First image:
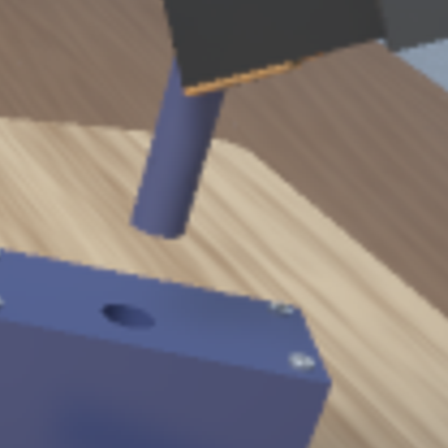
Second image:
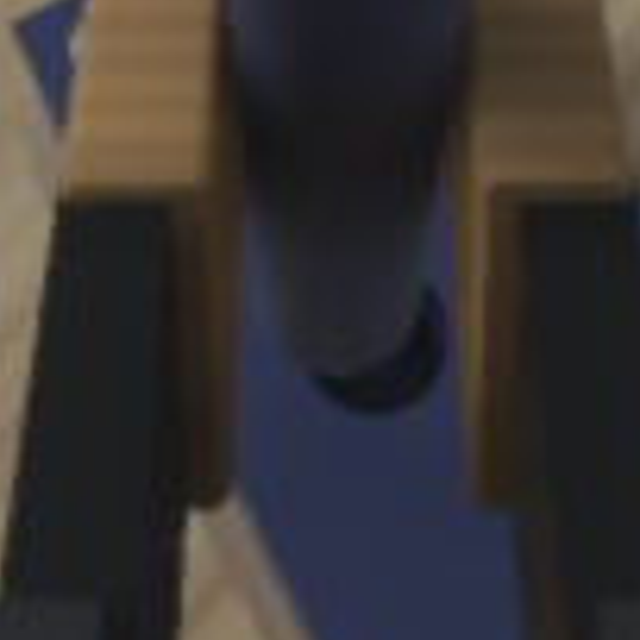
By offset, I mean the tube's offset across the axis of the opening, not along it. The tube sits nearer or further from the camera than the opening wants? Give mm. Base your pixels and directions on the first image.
Nearer, 2.9 mm.
